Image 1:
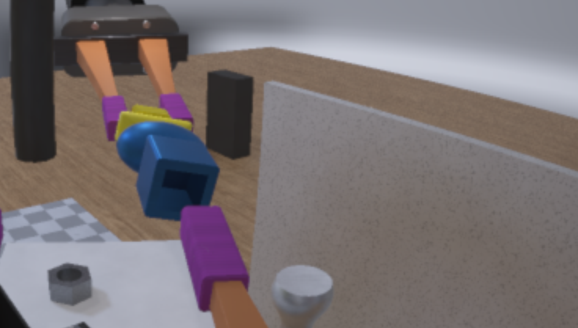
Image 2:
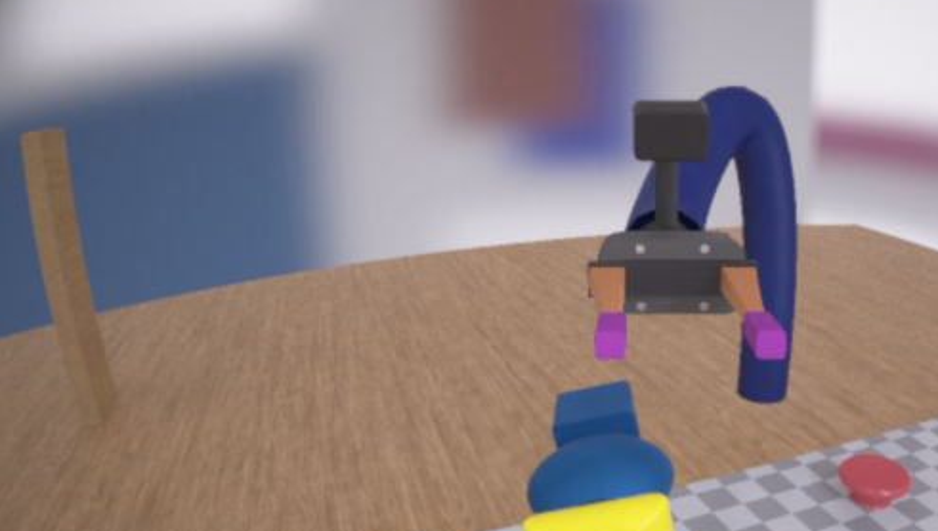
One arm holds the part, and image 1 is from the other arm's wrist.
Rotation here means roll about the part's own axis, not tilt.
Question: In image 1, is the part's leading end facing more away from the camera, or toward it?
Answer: toward
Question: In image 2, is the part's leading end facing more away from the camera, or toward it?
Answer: away
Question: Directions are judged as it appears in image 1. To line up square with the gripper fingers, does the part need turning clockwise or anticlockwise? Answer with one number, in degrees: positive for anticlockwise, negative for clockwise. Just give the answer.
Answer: 12.3
